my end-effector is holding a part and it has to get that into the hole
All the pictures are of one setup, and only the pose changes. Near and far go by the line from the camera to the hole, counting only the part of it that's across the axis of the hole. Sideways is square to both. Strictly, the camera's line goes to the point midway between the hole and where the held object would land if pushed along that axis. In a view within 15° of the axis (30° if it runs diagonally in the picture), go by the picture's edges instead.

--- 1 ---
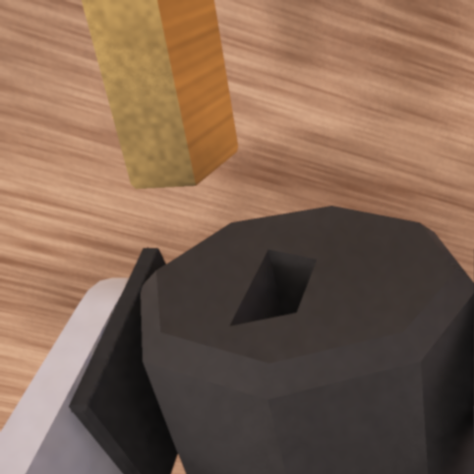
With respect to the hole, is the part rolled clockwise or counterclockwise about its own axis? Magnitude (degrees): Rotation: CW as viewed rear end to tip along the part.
clockwise, 6.8°
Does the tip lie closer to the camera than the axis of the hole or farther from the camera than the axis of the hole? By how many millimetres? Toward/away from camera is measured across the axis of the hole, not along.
farther, 7 mm
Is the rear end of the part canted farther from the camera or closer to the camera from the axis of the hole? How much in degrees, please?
farther, 0.5°
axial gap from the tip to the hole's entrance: 11 mm

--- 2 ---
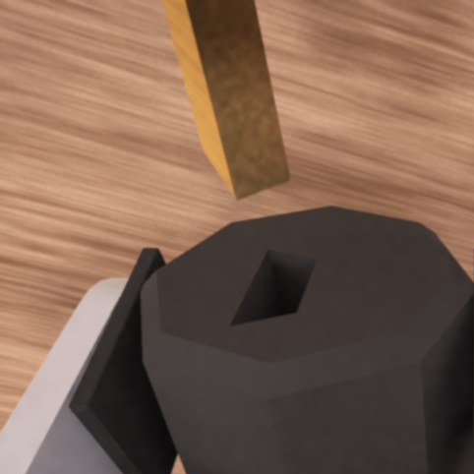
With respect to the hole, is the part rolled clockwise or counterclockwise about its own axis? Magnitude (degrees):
counterclockwise, 29.0°
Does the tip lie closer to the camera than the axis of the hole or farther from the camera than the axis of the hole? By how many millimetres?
closer, 2 mm
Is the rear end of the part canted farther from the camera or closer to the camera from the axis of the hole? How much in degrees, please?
farther, 2.0°
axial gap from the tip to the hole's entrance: 14 mm

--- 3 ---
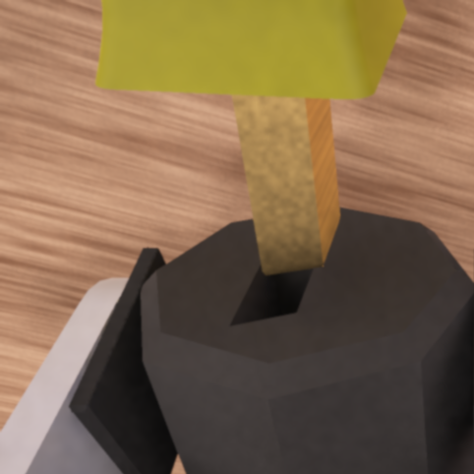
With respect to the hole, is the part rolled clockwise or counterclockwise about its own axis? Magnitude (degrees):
0.0°
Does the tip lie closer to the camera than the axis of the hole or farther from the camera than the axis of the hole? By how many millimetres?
closer, 1 mm
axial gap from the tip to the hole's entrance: 5 mm

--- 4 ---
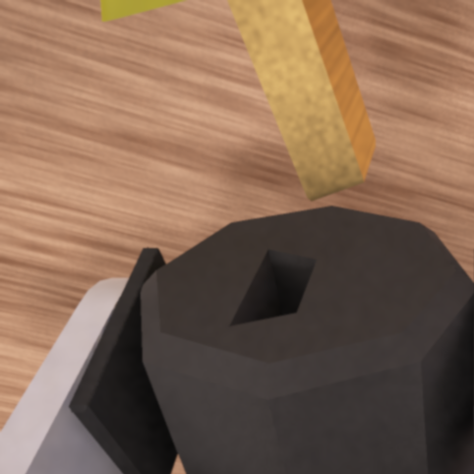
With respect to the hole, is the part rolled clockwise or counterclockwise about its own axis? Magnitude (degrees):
0.0°
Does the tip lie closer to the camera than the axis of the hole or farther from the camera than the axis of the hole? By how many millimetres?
farther, 3 mm
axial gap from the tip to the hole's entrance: 11 mm

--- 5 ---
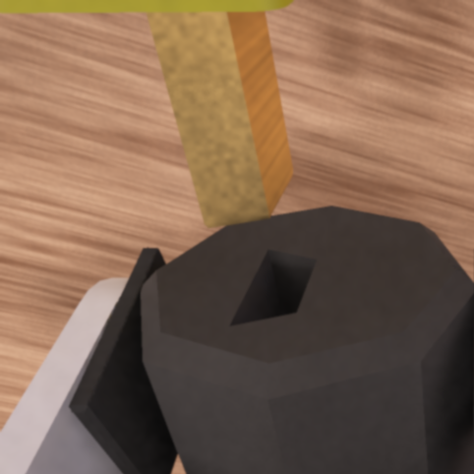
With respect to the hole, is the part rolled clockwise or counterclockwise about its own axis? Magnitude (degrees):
0.0°
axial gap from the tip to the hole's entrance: 10 mm

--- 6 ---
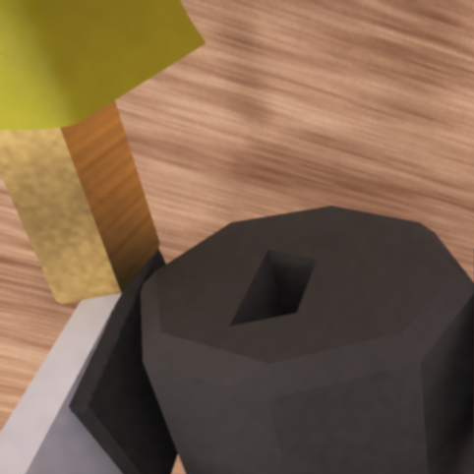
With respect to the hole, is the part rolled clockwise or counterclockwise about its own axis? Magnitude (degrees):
0.0°
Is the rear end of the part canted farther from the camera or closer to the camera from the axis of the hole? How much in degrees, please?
farther, 2.1°
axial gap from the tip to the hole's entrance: 2 mm

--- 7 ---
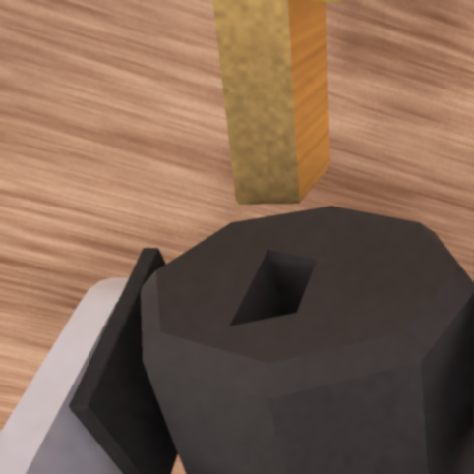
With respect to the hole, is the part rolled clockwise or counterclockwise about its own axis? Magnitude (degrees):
clockwise, 6.2°
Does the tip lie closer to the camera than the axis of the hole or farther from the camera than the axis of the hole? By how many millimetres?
farther, 2 mm
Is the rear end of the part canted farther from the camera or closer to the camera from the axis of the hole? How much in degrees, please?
0.0°
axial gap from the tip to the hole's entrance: 11 mm

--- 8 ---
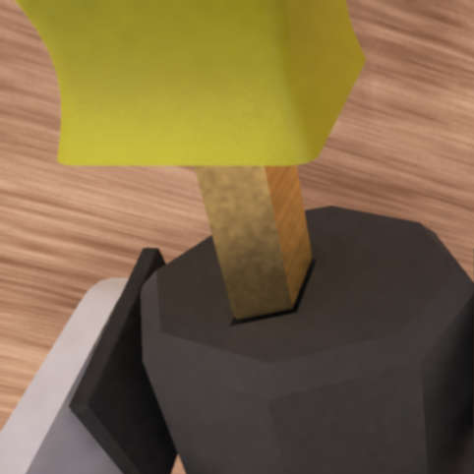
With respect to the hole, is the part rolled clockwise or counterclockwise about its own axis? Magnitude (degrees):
0.0°
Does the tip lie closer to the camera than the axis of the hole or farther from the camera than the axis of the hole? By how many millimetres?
0 mm
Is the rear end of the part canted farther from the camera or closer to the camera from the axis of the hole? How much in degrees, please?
0.0°
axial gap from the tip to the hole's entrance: 0 mm
